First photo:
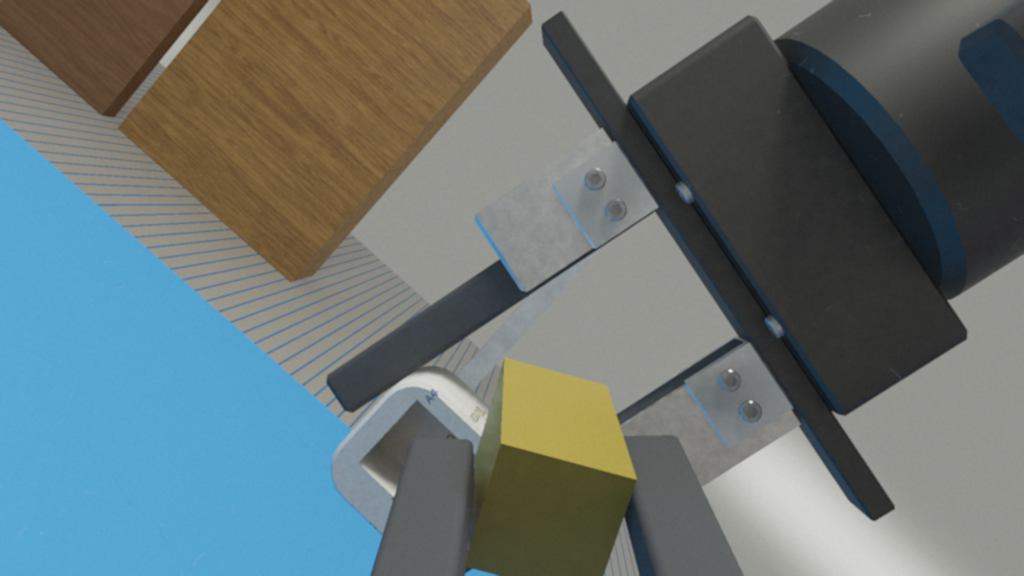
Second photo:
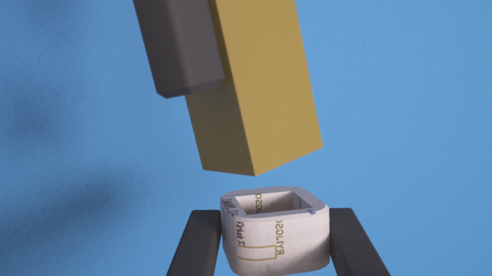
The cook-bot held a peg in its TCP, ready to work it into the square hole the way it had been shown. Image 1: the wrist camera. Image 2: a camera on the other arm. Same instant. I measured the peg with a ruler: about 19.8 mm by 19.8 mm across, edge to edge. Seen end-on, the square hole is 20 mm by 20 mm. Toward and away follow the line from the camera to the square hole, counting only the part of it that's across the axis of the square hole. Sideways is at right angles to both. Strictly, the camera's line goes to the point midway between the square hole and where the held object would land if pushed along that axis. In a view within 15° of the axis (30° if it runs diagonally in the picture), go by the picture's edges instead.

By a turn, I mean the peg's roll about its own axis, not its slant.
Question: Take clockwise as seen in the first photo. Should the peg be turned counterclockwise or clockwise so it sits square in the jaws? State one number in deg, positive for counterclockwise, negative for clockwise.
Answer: 17.2
